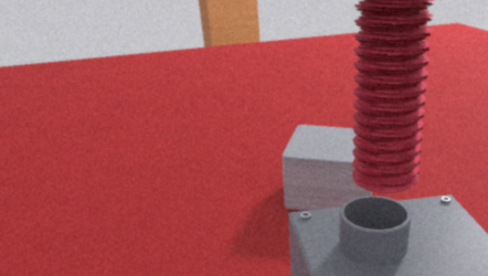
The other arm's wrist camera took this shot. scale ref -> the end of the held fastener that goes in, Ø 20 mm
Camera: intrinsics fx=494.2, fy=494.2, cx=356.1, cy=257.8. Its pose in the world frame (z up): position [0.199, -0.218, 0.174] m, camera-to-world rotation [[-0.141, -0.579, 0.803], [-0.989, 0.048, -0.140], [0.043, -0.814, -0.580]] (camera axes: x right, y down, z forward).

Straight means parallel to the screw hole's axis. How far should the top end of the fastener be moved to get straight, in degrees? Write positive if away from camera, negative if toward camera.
-3°
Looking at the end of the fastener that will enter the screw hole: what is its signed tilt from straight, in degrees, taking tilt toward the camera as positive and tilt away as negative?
3°
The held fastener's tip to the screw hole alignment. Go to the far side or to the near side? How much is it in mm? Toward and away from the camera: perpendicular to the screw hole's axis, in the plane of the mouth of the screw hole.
far side, 8 mm
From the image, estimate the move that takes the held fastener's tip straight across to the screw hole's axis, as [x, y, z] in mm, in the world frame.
[7.8, 0.4, 0.0]
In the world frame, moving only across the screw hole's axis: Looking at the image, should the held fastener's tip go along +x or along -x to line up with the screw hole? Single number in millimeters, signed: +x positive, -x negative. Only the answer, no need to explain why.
+8
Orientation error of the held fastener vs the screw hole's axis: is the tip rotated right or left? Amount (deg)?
right, 2°
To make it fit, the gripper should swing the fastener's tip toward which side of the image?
Left
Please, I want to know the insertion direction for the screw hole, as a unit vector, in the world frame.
[0.00, 0.00, -1.00]
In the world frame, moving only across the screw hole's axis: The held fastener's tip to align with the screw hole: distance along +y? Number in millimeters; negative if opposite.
0
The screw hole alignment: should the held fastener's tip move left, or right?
left
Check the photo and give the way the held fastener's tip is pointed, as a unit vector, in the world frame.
[-0.05, -0.02, -1.00]
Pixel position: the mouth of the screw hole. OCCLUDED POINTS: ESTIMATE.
(375, 212)
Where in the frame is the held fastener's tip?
(385, 179)
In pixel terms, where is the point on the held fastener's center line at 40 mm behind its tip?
(392, 31)
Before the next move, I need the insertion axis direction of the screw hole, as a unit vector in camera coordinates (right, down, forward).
[-0.04, 0.81, 0.58]
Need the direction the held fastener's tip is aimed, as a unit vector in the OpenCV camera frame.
[-0.02, 0.84, 0.54]
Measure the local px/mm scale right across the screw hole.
3.1
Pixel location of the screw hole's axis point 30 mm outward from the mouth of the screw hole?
(382, 122)
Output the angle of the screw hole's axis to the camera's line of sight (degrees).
60°
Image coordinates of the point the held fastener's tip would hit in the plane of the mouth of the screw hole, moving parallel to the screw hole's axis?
(381, 225)
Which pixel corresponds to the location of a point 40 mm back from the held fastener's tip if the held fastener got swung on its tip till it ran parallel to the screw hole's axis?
(397, 33)
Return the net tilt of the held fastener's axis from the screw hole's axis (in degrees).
3°
